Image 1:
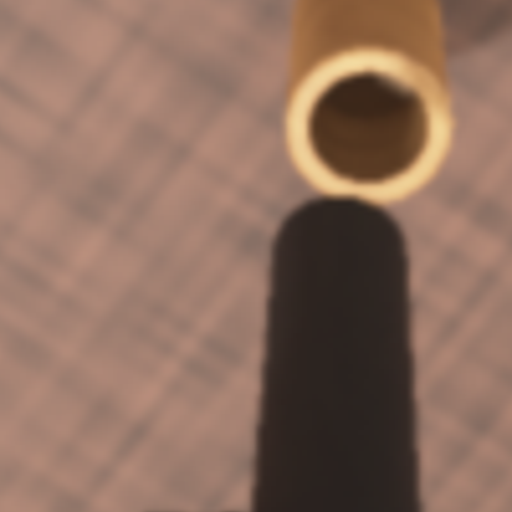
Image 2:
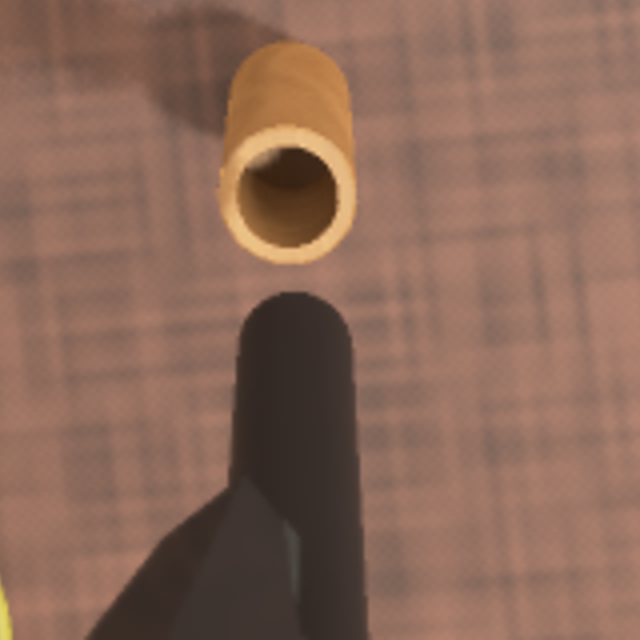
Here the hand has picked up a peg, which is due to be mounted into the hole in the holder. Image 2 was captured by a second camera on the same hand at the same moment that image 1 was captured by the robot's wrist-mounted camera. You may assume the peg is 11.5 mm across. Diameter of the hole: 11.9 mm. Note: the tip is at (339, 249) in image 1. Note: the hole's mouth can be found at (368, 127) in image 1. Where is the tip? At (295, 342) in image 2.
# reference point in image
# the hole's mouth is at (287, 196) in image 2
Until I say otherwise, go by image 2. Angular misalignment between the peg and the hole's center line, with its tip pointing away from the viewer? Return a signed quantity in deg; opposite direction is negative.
0
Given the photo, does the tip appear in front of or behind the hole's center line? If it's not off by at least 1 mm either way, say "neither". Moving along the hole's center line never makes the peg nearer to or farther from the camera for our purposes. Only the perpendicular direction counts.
Behind
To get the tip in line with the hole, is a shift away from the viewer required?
No
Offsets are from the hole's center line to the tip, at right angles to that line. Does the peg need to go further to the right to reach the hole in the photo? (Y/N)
N
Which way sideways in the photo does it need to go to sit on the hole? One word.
left
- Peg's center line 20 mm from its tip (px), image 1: (338, 341)
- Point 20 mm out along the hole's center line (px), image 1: (370, 199)
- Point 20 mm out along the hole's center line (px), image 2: (286, 260)
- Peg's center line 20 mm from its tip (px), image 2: (294, 431)
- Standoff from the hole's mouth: 34.9 mm
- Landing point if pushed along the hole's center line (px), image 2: (296, 219)
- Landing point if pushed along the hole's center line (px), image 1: (341, 118)
